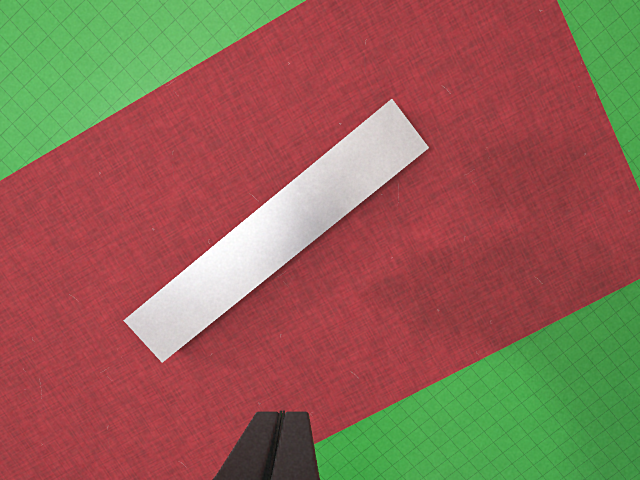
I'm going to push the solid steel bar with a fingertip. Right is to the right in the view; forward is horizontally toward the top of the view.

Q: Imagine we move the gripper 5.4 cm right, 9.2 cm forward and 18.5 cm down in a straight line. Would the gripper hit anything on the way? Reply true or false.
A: true
